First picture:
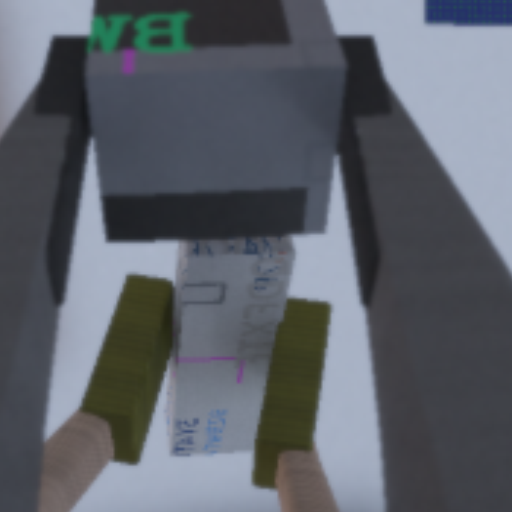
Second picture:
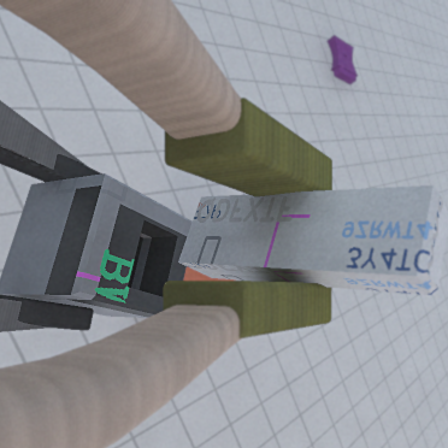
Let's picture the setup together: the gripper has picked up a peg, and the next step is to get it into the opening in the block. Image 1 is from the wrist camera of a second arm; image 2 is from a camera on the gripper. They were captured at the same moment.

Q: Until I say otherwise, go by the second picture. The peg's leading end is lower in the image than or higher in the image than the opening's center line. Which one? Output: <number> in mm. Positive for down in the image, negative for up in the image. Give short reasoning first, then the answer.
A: Tip at (203, 238), opening at (154, 259)
Gap along the axis ≈ 14.6 mm
Pushed straight in, it lands at (159, 240)
Its miss has a component of 19.0 px up in the image
Scale that way ≈ 3.88 px/mm
Offset = 19.0 / 3.88 = 4.9 mm
Final answer: -4.9
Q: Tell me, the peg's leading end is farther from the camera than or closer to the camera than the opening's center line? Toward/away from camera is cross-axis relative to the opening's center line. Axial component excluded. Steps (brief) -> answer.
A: The second picture: tip at (203, 238), opening at (154, 259)
The first picture: tip at (238, 226), opening at (203, 160)
Let g be the gap along the axis, d the offset away from the second picture's camera, and s the offset downward in the second picture
s ≈ -4.9 mm
In the second picture it looks 11.0 mm out along the axis: 0.65 g + 0.76 d + 0.03 s = 11.0
In the first picture it looks 10.5 mm out along the axis: 0.74 g - 0.63 d - 0.22 s = 10.5
Solving: g = 14.6 mm, d = 2.2 mm
Final answer: farther
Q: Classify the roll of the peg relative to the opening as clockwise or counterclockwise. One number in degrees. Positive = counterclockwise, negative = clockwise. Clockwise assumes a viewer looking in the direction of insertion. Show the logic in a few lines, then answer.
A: Across its tip, its midline runs from (193, 265) to (212, 211)
Matched to the opening, that would run from (195, 266) to (210, 210)
So it's rolled about 4° clockwise
Final answer: -4
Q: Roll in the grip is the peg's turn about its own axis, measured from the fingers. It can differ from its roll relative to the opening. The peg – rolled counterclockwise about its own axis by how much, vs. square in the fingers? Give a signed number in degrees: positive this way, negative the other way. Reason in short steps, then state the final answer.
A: Across its tip, its midline runs from (193, 265) to (212, 211)
Square in the fingers, that would run from (201, 267) to (204, 208)
So it's rolled about 19° clockwise
Final answer: -19
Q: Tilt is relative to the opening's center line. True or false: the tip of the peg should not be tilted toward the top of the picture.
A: True
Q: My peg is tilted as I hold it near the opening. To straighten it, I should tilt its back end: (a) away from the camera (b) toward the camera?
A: a
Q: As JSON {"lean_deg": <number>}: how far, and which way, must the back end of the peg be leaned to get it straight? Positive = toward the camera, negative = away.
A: {"lean_deg": -6}
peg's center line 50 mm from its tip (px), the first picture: (212, 409)
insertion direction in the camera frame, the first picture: [-0.01, -0.82, -0.57]
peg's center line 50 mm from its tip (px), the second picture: (387, 241)
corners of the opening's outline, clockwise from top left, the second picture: (144, 219), (177, 236), (164, 297), (127, 286)
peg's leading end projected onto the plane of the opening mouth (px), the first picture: (240, 157)
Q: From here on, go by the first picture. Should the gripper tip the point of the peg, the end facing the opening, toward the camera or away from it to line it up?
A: Toward the camera
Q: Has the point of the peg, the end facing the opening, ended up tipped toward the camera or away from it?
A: Away from it
